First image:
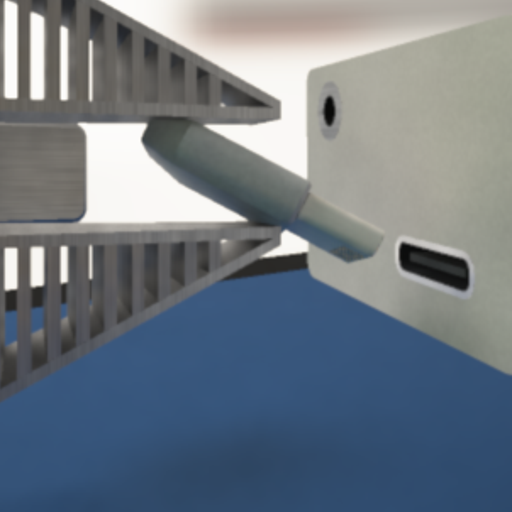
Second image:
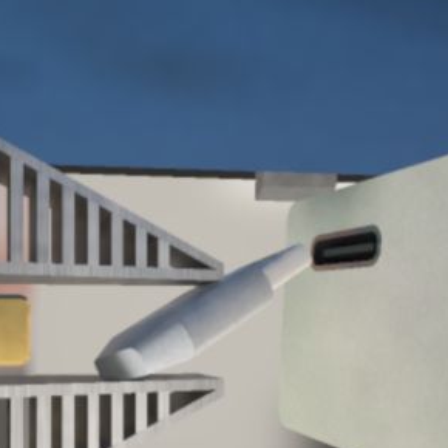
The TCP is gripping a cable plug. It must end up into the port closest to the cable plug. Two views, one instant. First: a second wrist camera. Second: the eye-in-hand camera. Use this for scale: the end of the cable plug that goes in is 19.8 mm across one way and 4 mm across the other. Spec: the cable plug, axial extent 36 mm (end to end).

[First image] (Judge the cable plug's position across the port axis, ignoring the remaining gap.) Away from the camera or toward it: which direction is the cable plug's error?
Toward the camera.
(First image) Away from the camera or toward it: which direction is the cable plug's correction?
Away from the camera.
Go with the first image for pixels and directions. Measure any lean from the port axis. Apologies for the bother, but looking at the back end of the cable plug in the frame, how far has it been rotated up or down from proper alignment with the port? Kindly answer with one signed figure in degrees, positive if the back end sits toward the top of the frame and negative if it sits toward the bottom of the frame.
+31.7°
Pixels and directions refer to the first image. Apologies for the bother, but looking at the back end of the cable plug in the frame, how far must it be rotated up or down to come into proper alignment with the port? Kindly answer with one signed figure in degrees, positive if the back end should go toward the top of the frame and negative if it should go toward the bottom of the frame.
-31.7°
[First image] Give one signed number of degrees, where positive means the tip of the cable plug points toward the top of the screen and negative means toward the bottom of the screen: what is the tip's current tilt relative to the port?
-31.7
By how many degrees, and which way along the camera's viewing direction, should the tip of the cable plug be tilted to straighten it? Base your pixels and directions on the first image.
14.9° away from the camera
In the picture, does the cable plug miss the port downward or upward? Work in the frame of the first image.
It misses upward in the picture.
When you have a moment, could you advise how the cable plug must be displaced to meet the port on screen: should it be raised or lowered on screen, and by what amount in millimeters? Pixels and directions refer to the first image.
Lowered, 3.0 mm
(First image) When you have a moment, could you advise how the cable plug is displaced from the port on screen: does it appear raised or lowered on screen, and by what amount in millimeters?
Raised, 3.0 mm
